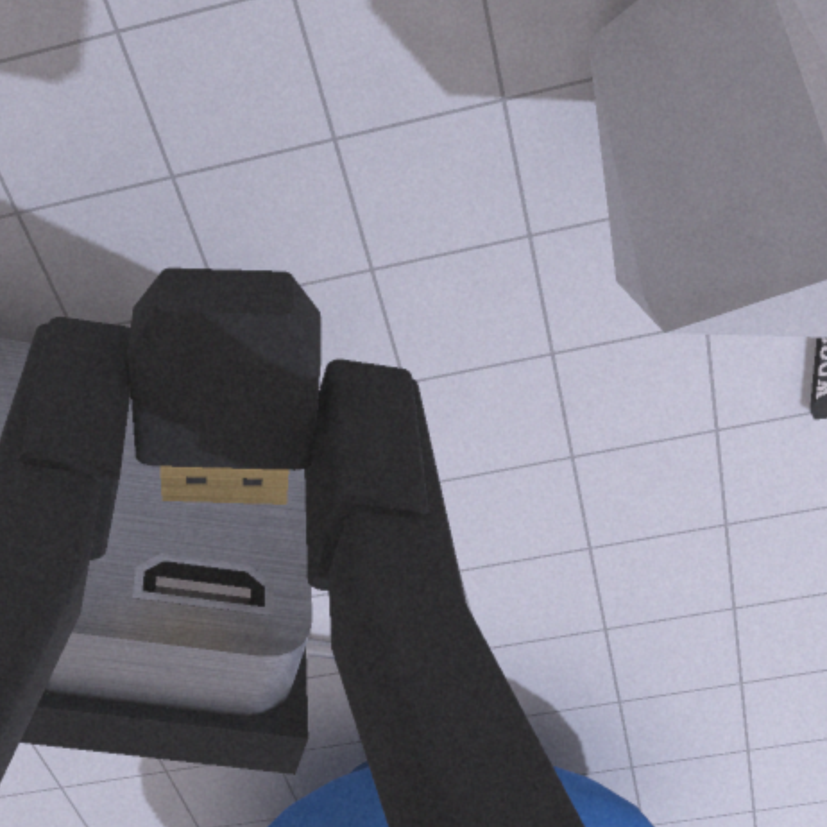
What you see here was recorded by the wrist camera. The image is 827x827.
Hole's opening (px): (204, 582)
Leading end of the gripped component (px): (225, 487)
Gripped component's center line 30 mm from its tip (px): (225, 304)
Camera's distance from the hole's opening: 15.9 cm
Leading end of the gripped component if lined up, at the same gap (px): (223, 508)
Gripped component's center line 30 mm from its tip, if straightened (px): (277, 282)
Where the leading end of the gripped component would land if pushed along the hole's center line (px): (206, 561)

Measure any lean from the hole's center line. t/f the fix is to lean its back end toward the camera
false

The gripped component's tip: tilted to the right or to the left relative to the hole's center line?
Right

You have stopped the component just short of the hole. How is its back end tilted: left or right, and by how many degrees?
Left, 8°

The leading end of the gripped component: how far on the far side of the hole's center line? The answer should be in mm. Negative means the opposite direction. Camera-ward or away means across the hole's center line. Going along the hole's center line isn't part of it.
3.2
